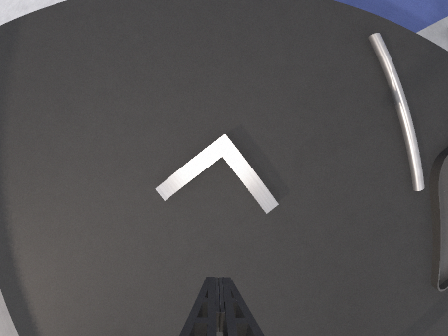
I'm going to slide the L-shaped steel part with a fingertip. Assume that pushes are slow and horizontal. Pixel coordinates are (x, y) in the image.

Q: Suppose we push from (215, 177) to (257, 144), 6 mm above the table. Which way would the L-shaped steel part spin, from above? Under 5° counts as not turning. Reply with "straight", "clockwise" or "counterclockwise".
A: straight
